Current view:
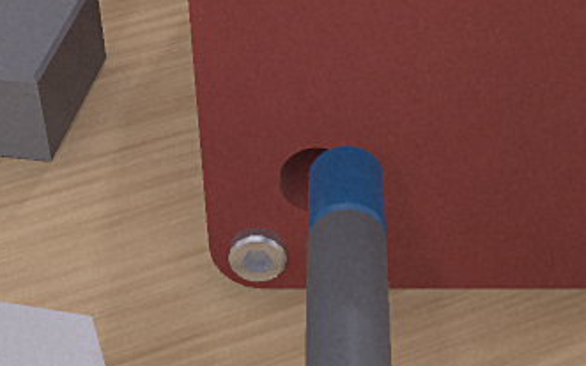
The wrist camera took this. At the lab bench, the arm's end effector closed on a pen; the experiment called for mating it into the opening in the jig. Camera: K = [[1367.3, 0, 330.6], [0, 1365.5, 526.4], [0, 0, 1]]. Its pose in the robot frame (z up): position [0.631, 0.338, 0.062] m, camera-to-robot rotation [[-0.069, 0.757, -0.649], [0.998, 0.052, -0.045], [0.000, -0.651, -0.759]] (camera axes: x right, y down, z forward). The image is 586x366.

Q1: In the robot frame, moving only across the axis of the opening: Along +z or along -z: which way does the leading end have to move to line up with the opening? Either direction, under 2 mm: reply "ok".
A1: -z
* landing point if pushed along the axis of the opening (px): (345, 127)
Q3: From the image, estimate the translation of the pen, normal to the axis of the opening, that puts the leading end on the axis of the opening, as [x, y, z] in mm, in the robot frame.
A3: [0.2, -3.0, -6.6]
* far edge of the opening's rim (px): (317, 212)
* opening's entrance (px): (317, 180)
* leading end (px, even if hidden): (346, 172)
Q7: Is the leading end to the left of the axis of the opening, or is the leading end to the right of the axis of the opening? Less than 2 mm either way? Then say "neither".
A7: right
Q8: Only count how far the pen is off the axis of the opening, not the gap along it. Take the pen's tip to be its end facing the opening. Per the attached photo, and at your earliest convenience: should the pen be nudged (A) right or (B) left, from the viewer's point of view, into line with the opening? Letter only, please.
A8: B
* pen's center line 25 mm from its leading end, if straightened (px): (348, 339)
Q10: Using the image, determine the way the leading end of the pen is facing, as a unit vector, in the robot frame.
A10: [-1.00, -0.07, 0.00]
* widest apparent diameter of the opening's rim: 77 px
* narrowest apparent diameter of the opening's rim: 64 px
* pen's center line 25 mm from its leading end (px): (348, 339)
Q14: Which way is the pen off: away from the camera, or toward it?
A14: toward
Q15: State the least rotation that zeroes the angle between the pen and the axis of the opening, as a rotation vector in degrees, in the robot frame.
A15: [0, 0, 0]
